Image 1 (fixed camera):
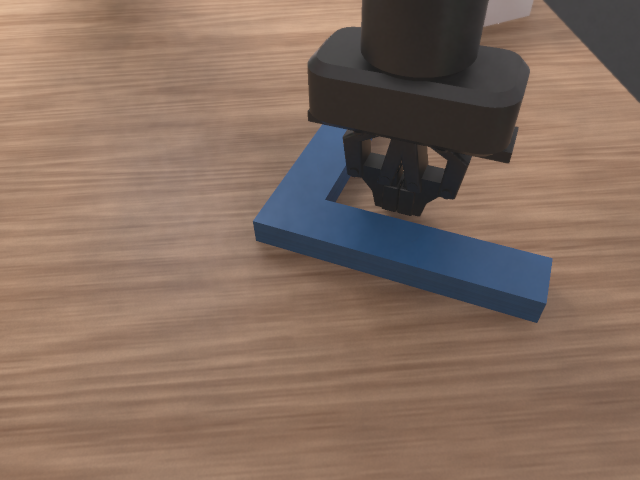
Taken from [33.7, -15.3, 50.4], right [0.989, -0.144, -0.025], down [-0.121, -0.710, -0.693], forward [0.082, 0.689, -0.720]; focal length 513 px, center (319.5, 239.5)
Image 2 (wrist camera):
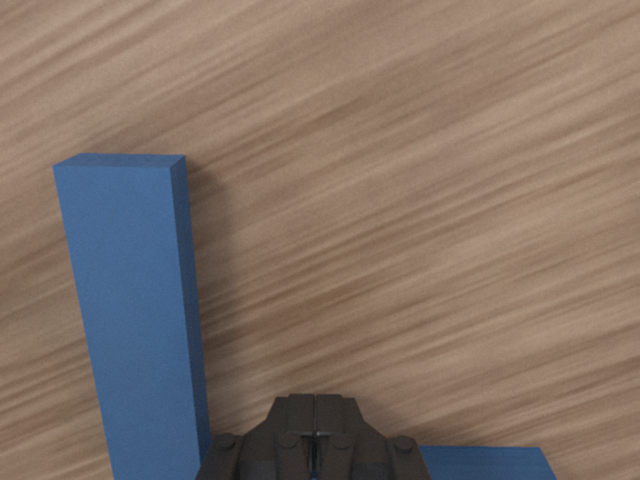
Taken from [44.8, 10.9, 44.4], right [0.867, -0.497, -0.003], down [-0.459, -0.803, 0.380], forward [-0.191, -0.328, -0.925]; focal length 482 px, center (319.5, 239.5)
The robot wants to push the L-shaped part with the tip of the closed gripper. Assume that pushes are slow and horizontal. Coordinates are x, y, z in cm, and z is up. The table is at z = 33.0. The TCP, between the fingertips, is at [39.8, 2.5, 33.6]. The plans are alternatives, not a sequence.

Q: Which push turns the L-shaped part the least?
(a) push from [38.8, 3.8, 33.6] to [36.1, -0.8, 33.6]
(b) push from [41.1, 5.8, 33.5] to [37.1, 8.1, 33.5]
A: (a)

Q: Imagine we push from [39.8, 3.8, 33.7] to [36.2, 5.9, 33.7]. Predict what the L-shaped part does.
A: It slides, and turns counterclockwise by about 10° (seen from above).

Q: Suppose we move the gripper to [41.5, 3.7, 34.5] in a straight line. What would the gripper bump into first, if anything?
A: Nothing
